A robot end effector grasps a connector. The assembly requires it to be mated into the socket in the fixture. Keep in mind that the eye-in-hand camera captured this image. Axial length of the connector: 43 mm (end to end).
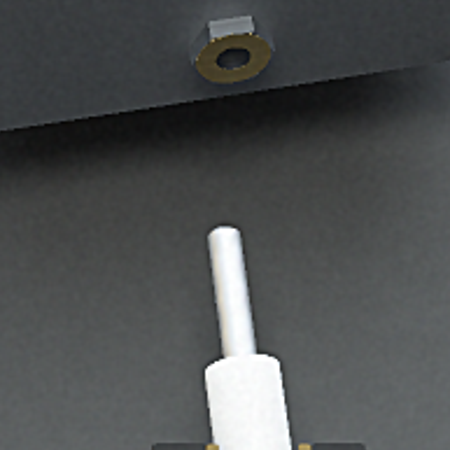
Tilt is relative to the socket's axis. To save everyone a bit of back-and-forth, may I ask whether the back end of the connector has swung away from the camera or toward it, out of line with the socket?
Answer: Away
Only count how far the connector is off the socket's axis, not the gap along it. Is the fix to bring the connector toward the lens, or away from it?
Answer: Toward the lens, 0.7 mm.
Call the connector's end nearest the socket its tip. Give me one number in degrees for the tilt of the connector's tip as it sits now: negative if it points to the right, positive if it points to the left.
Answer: -3°
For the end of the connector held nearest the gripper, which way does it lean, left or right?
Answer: left
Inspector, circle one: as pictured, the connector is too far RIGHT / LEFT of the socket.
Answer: Left
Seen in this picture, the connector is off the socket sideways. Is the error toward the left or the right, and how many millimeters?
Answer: Toward the left, 5.5 mm
